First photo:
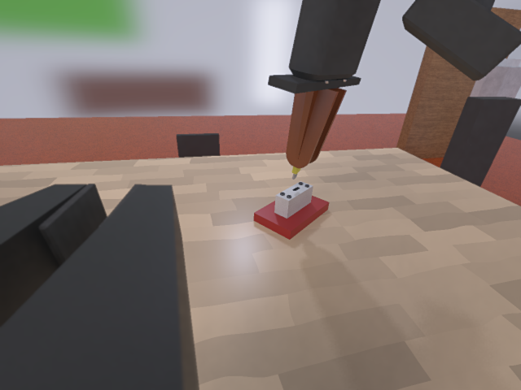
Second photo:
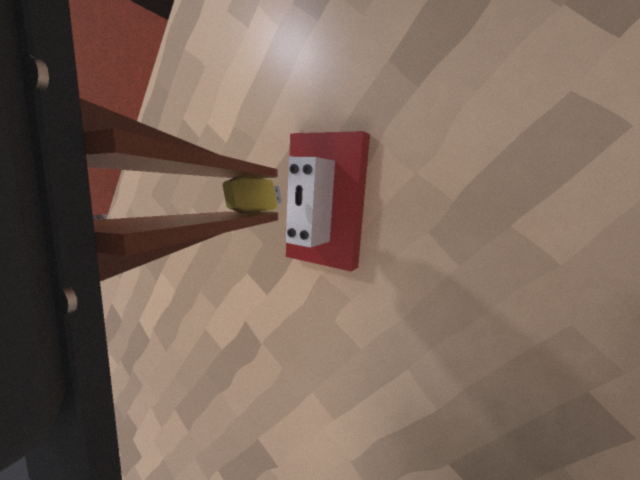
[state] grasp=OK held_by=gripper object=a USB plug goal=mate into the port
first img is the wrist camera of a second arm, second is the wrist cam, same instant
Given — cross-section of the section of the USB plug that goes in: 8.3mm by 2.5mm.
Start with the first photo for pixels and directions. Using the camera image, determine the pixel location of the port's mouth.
[296, 189]
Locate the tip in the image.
[294, 177]
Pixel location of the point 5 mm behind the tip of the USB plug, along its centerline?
[295, 173]
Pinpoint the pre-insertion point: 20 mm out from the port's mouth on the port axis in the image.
[298, 169]
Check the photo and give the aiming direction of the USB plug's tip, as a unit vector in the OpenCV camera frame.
[-0.17, 0.82, 0.54]
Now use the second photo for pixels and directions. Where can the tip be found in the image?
[278, 195]
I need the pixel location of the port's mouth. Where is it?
[298, 195]
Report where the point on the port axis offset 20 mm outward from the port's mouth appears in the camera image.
[271, 196]
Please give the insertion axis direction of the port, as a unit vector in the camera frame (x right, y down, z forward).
[0.51, -0.14, 0.85]
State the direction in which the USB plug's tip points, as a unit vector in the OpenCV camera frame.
[0.37, -0.14, 0.92]
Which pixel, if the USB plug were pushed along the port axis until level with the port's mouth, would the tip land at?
[292, 194]
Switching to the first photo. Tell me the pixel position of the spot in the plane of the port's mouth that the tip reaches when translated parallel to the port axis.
[293, 187]
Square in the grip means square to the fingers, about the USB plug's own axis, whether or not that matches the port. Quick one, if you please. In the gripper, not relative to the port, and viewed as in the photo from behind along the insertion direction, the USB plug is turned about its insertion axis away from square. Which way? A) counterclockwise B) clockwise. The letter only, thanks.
A
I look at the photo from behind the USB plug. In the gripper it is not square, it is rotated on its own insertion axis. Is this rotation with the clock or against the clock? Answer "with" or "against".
against
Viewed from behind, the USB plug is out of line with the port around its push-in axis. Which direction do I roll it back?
Clockwise
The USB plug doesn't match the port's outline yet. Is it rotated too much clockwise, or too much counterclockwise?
It's rotated too much counterclockwise.
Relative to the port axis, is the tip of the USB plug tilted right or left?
Left
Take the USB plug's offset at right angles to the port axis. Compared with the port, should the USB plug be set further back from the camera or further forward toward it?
Further forward
